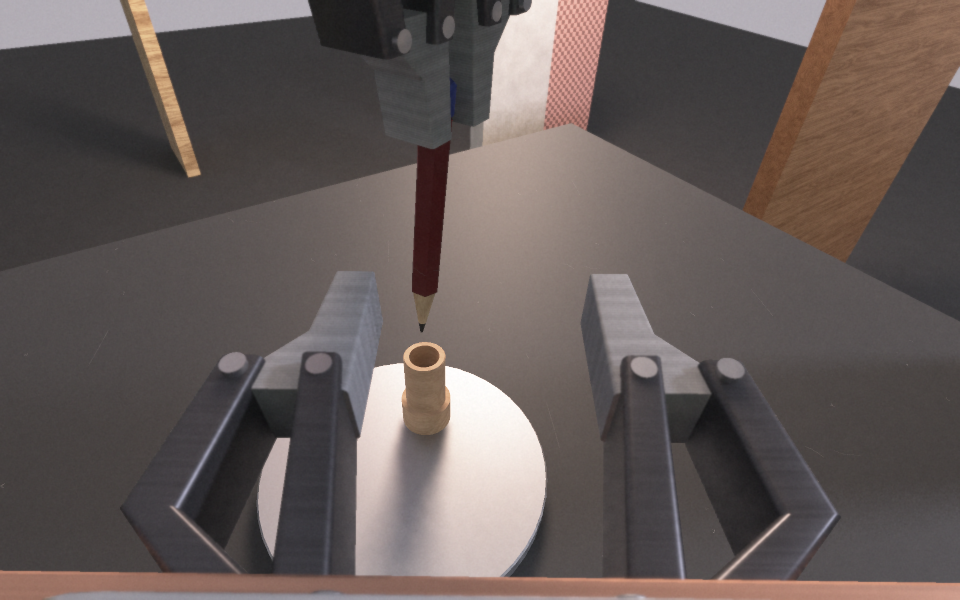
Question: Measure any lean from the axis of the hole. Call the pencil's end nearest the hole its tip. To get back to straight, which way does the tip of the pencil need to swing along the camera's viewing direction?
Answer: Toward the camera

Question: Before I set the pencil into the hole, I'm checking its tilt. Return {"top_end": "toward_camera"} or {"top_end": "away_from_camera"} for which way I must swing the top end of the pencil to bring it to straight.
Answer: {"top_end": "away_from_camera"}

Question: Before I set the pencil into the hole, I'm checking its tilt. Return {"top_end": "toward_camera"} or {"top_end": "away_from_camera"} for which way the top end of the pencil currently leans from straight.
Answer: {"top_end": "toward_camera"}

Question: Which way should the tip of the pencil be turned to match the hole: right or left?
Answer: Right

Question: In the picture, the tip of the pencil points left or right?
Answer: left
